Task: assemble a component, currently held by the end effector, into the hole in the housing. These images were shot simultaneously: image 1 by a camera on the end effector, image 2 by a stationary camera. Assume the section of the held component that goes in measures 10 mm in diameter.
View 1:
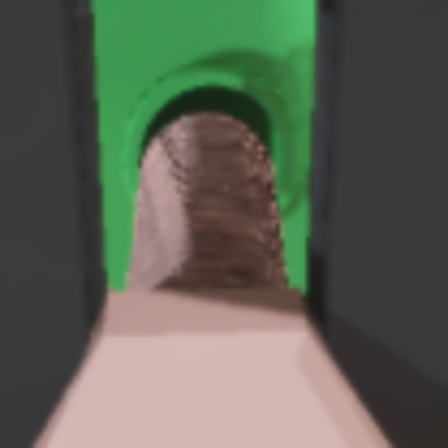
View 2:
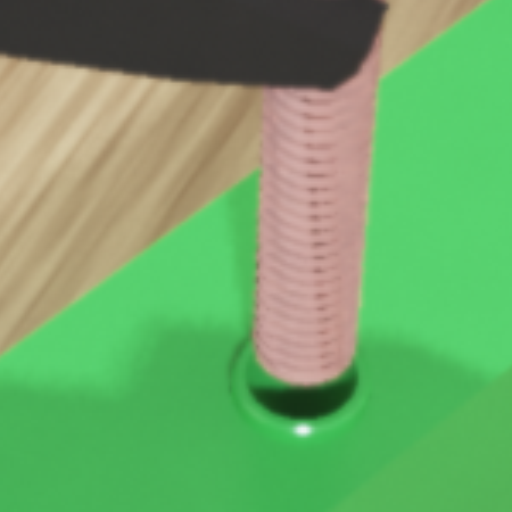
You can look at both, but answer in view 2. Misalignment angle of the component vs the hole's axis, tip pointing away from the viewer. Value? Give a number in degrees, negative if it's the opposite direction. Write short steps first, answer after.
Tip at (304, 345)
30 mm back along its center line: (317, 142)
If it were straight, that would be at (322, 124)
The difference has a component of 17.3 px toward the viewer
At about 8.5 px/mm, that's 17.3 / 8.5 = 2.0 mm
Its tail end leans asin(2.0 / 30) = 4° that way, so its tip points away from the viewer
Final answer: +4

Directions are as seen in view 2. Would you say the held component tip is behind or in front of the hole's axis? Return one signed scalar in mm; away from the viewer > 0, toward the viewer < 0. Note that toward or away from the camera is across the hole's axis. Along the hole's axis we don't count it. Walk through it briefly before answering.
View 2: tip at (304, 345), hole at (301, 375)
View 1: tip at (207, 181), hole at (211, 162)
Let g be the gap along the axis, d the offset away from view 2's camera, and s the offset to the right in view 2
s ≈ 0.0 mm
In view 2 it looks 2.9 mm out along the axis: 0.63 g + 0.78 d = 2.9
In view 1 it looks -0.8 mm across the axis (right is positive): 0.99 d - 0.12 s = -0.8
Solving: g = 5.6 mm, d = -0.8 mm
Final answer: -0.8
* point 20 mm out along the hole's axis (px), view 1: (233, 227)
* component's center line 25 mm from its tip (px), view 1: (208, 272)
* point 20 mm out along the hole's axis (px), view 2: (312, 237)
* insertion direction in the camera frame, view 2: [-0.01, 0.54, 0.84]
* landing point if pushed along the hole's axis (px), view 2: (301, 381)
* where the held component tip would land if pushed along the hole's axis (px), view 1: (201, 165)

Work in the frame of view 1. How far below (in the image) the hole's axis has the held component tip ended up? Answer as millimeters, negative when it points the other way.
+0.2
